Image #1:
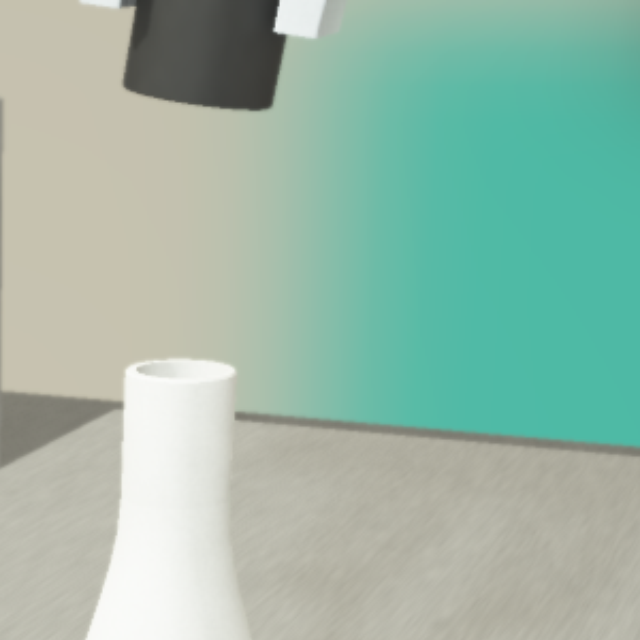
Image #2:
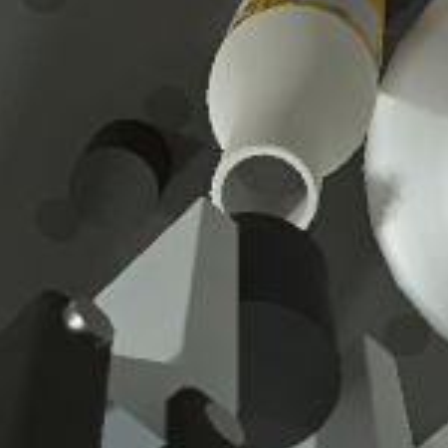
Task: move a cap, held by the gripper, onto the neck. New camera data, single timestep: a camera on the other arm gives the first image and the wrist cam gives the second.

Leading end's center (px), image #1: (196, 97)
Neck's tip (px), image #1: (181, 369)
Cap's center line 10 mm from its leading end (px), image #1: (211, 19)
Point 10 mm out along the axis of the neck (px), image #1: (184, 298)
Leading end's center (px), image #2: (248, 285)
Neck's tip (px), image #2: (264, 196)
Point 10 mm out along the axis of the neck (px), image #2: (258, 220)
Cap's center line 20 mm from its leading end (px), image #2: (249, 370)
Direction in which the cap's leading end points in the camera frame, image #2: [0.03, -0.48, 0.88]
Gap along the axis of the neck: 37 mm
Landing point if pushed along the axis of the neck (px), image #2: (273, 188)
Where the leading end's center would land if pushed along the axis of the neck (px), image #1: (184, 367)

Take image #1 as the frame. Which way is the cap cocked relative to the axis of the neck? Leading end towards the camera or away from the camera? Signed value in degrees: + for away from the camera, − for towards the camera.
2.3

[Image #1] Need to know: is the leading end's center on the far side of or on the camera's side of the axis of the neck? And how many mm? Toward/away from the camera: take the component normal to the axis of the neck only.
Far side, 2 mm

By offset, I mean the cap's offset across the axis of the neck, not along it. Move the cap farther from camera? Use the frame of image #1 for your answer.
No
